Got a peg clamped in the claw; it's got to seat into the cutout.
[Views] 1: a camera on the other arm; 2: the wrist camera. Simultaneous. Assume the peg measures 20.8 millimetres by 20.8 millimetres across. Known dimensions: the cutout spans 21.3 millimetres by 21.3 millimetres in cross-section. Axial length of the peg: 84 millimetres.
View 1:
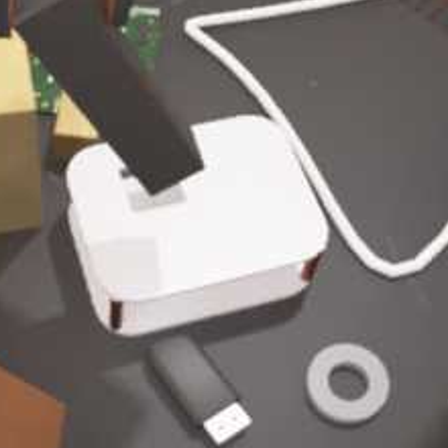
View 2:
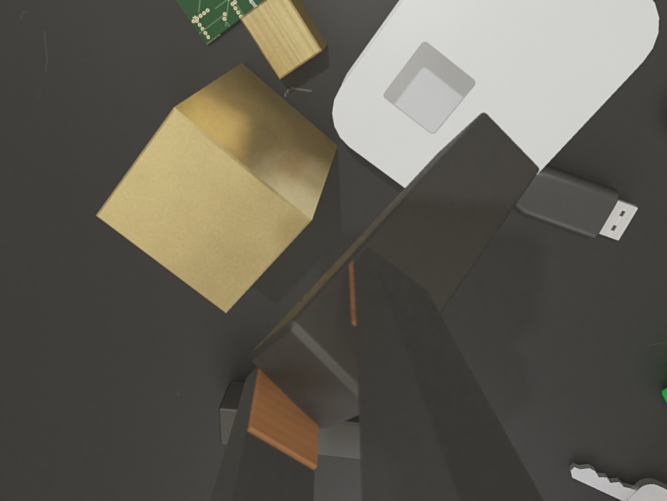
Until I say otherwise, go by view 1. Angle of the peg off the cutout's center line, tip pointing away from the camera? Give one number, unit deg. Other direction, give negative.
-2
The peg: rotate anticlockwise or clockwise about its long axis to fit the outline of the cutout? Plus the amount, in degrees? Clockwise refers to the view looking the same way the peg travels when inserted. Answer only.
3° anticlockwise
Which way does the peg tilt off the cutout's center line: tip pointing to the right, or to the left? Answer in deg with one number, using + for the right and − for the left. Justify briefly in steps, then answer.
Tip at (173, 164)
50 mm back along its center line: (97, 65)
If it were straight, that would be at (186, 63)
The difference has a component of 88.5 px to the left
At about 3.41 px/mm, that's 88.5 / 3.41 = 26.0 mm
Its tail end leans asin(26.0 / 50) = 31° that way, so its tip points to the right
So: 31
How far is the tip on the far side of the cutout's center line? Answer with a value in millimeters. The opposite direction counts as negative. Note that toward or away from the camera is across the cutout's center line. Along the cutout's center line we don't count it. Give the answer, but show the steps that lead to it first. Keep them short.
Tip at (173, 164), cutout at (152, 184)
Gap along the axis ≈ 38.4 mm
Pushed straight in, it lands at (165, 224)
Its miss has a component of 38.3 px nearer to the camera
Scale that way ≈ 2.26 px/mm
Offset = 38.3 / 2.26 = 16.9 mm
So: -16.9
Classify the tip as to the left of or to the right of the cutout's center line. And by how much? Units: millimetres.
6.6 mm right
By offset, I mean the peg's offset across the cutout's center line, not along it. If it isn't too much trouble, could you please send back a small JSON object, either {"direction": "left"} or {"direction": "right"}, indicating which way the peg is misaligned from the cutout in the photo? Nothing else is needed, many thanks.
{"direction": "right"}
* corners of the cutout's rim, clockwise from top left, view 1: (117, 168), (170, 156), (187, 201), (132, 213)
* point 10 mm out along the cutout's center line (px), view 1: (153, 169)
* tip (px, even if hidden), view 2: (487, 160)
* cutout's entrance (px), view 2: (428, 89)
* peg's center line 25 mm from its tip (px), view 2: (446, 209)
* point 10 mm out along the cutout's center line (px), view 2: (430, 95)
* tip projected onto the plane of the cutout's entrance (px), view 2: (472, 124)
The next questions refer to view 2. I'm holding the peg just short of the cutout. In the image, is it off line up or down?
down
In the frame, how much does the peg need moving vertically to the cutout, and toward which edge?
10.9 mm, toward the top edge
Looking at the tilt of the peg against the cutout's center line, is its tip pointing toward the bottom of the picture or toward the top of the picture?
up
